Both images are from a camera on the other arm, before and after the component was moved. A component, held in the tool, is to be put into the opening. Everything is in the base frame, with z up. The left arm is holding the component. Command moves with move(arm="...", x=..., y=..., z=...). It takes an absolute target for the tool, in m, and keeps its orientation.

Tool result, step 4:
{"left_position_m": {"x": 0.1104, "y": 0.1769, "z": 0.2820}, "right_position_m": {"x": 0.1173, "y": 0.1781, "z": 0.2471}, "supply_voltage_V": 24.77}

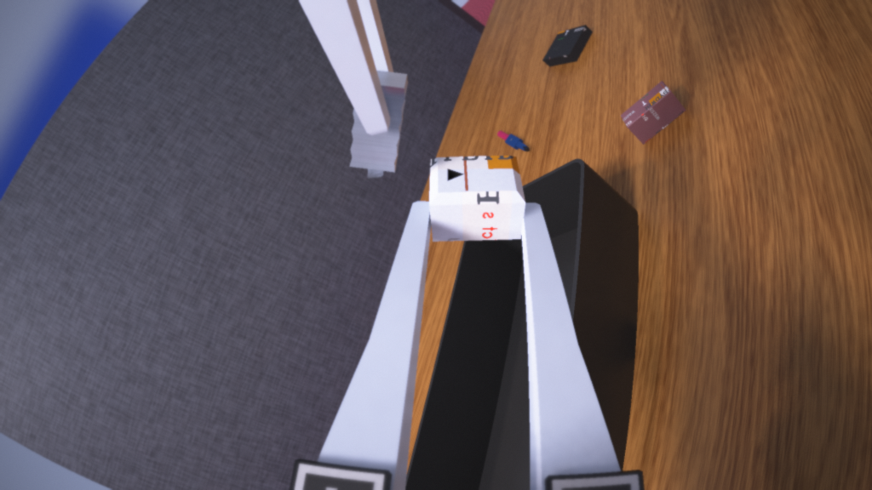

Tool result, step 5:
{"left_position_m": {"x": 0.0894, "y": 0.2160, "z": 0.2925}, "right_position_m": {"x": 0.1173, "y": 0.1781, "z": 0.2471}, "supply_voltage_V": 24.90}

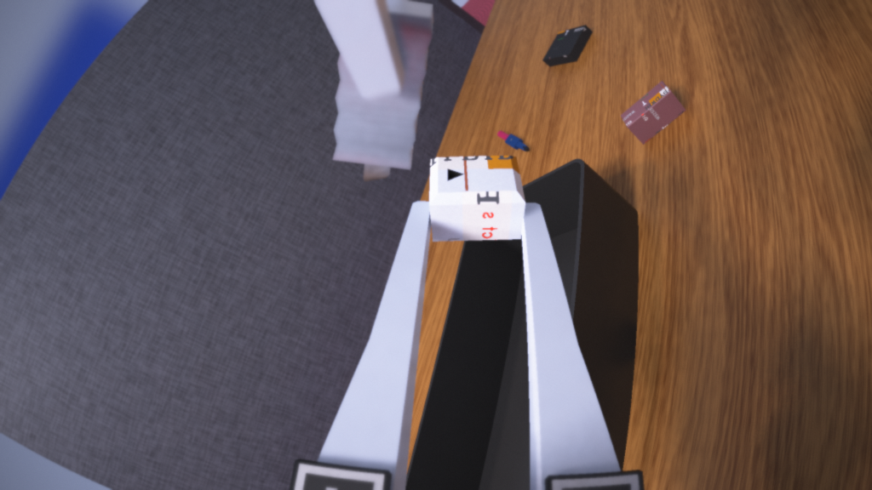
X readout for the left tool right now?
0.0894 m
